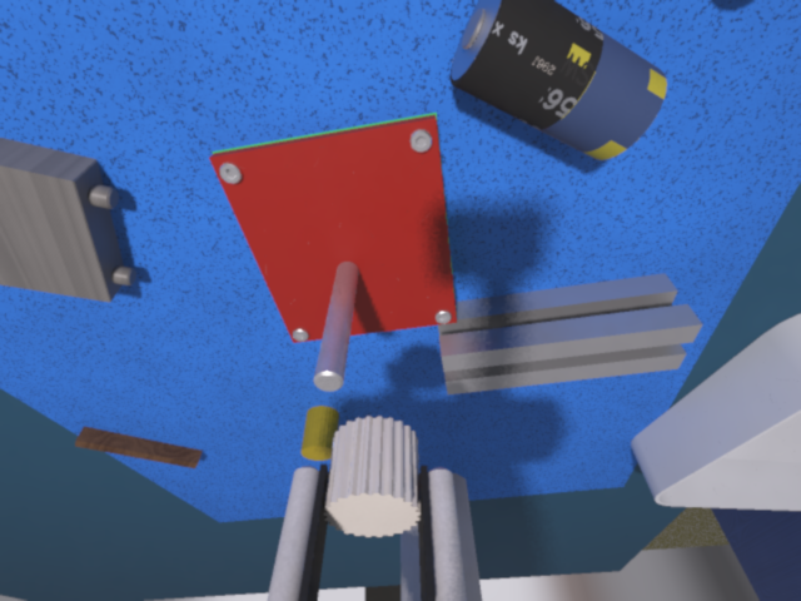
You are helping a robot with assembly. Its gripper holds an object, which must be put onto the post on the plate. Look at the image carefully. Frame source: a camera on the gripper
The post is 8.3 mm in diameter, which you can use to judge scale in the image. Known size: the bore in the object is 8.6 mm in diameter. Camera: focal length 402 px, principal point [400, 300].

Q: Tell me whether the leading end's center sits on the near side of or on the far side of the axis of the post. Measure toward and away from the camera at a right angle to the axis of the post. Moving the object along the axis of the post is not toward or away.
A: far side

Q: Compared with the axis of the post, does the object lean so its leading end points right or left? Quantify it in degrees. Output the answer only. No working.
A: 0°

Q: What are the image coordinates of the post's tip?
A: [328, 383]

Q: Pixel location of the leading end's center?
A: [375, 441]

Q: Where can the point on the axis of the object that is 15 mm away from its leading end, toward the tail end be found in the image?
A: [373, 496]

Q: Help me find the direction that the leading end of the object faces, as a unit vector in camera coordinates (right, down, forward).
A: [0.00, -0.62, 0.79]

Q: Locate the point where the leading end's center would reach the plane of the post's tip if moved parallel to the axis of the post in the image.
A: [377, 407]

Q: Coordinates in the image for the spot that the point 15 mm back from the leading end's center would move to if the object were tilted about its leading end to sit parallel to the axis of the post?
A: [373, 496]

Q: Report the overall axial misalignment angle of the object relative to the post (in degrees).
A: 0°
